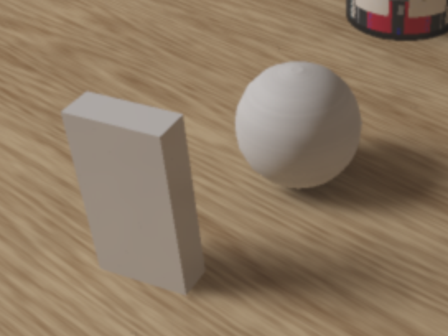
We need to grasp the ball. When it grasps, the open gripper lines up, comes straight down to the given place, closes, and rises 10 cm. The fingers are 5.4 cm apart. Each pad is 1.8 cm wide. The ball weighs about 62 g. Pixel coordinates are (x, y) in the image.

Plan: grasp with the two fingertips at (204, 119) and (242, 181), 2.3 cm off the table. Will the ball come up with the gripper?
No.
